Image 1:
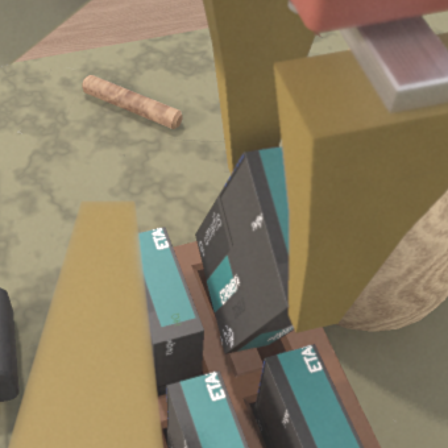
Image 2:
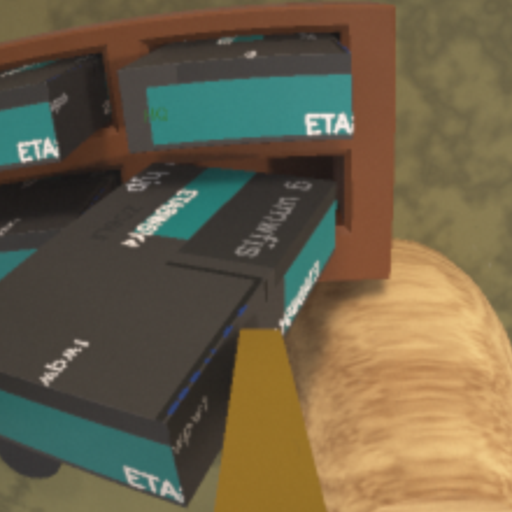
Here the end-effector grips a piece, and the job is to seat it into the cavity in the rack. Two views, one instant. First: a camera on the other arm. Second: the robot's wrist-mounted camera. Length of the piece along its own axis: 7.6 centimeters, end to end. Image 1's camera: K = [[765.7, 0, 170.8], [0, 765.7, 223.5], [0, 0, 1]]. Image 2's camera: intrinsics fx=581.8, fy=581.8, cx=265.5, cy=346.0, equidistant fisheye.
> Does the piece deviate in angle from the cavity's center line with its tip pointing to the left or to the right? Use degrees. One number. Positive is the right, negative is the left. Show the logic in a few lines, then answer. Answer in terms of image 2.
Tip at (241, 204)
50 mm back along its center line: (130, 322)
If it were straight, that would be at (222, 312)
The difference has a component of 93.6 px to the left
At about 5.77 px/mm, that's 93.6 / 5.77 = 16.2 mm
Its back end leans asin(16.2 / 50) = 19° that way, so its tip points to the right
=> 19

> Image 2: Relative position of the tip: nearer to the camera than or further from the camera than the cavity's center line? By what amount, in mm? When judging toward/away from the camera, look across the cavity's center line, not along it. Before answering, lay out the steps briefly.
Image 2: tip at (241, 204), cavity at (255, 196)
Image 1: tip at (232, 288), cavity at (241, 310)
Let g be the gap along the axis, d the offset away from image 2's camera, and s the offset to the right in image 2
s ≈ -3.2 mm
In image 2 it looks 2.2 mm out along the axis: 0.35 g + 0.94 d + 0.03 s = 2.2
In image 1 it looks 7.7 mm out along the axis: 0.53 g + 0.22 d + 0.82 s = 7.7
Solving: g = 21.8 mm, d = -5.7 mm
=> Nearer, 5.7 mm

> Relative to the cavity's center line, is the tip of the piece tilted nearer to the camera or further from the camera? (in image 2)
Nearer

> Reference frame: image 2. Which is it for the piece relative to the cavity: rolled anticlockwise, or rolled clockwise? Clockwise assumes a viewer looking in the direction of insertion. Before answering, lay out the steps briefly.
Across its tip, its midline runs from (158, 194) to (335, 217)
Matched to the cavity, that would run from (158, 198) to (335, 214)
So it's rolled about 2° clockwise
=> Clockwise
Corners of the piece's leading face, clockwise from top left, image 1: (194, 234), (239, 226), (271, 344), (224, 354)
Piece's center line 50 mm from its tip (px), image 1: (269, 249)
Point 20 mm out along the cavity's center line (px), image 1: (245, 283)
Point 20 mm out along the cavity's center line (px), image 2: (251, 224)
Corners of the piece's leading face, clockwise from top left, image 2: (153, 162), (336, 181), (334, 252), (162, 225)
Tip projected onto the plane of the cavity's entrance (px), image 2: (246, 176)
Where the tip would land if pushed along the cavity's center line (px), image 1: (229, 318)

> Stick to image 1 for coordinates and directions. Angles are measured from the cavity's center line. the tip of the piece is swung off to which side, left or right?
left

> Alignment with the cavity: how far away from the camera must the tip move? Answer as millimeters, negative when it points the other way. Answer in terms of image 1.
4.4

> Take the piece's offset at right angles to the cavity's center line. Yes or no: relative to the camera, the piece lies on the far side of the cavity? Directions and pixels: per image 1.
No
